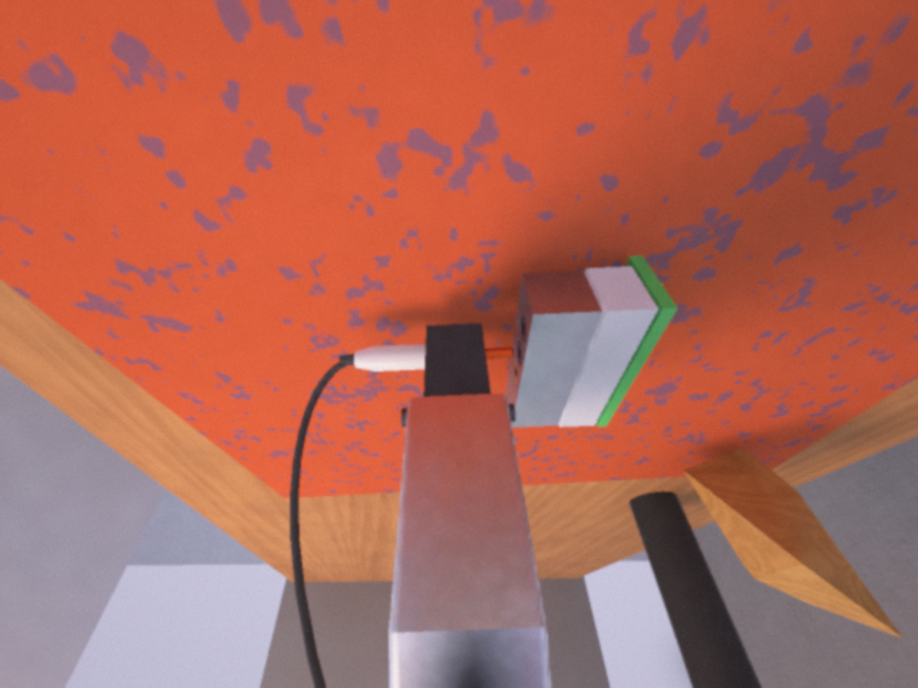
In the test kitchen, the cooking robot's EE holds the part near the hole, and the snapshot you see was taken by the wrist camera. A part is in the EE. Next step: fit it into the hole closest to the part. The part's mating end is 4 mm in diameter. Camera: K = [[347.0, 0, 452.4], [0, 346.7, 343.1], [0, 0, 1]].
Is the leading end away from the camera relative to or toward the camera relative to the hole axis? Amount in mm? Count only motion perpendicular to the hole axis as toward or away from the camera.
Hard to tell from this view: somewhere between 4.0 mm toward and 8.0 mm away. A closer look or another angle would help.
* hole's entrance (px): (519, 352)
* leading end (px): (513, 352)
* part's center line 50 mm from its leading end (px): (378, 358)
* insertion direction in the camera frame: [1.00, -0.05, -0.01]
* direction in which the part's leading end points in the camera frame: [1.00, -0.05, -0.01]
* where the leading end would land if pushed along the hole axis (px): (519, 352)
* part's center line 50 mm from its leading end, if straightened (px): (378, 358)
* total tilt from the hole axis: 0°
